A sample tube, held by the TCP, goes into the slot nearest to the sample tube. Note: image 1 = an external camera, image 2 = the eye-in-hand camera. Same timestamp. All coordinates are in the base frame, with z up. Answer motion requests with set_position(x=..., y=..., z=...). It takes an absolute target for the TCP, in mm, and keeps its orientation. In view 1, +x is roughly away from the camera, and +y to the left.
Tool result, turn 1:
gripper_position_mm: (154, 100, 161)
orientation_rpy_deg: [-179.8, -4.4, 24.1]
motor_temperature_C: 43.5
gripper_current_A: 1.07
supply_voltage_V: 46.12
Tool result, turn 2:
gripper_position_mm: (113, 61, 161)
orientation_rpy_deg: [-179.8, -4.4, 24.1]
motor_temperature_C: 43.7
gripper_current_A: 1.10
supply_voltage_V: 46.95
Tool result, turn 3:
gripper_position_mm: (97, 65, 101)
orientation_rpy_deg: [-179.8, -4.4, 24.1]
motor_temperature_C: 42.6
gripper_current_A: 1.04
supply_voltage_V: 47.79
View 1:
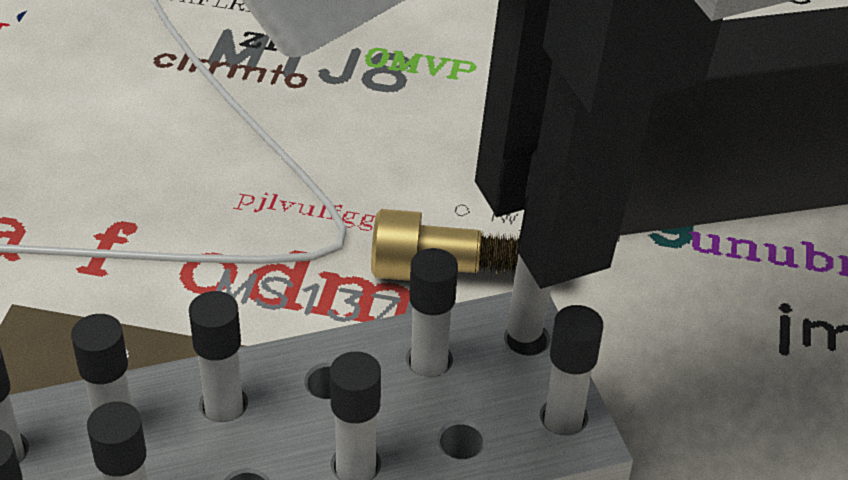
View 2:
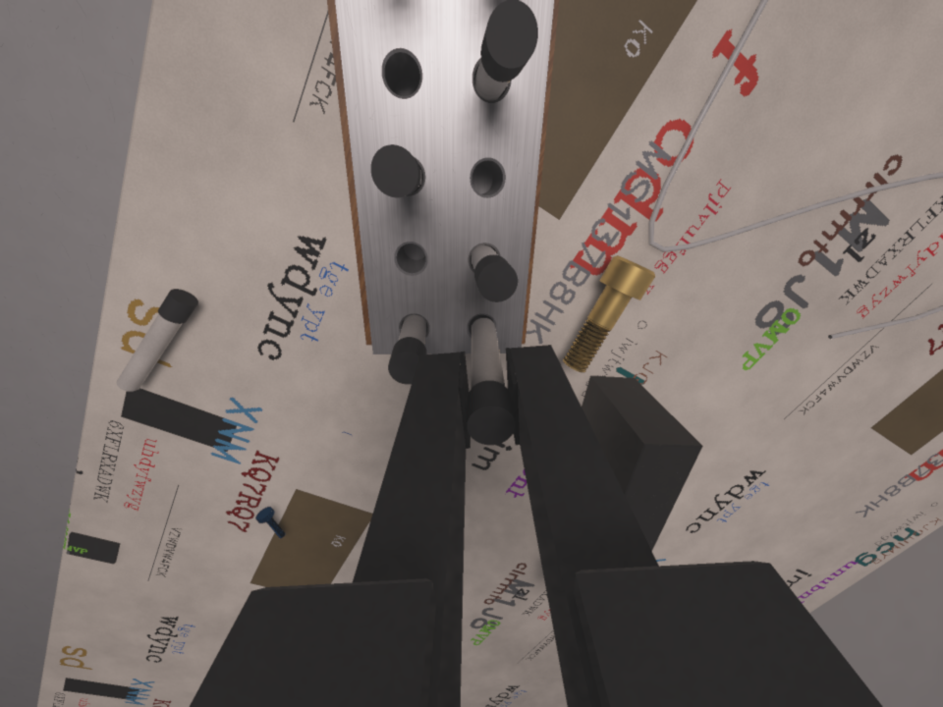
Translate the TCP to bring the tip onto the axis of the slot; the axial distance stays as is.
set_position(x=97, y=64, z=101)

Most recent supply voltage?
47.79 V

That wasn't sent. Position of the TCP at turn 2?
(113, 61, 161)

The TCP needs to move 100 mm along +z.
set_position(x=97, y=65, z=201)
